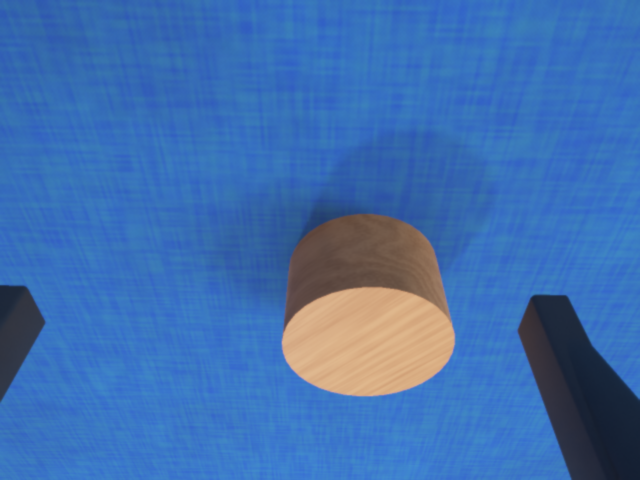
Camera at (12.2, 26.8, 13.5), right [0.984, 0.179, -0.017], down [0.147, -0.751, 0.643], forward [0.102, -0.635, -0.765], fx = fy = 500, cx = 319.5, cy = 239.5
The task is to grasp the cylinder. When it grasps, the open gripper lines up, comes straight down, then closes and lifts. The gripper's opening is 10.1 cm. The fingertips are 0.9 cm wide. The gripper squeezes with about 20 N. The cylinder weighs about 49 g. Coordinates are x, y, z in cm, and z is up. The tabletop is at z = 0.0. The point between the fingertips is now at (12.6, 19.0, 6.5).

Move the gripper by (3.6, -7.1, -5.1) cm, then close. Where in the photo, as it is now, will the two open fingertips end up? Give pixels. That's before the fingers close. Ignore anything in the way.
(228, 341) and (491, 346)

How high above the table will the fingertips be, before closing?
1.3 cm

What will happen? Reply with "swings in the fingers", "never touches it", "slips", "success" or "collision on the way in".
slips
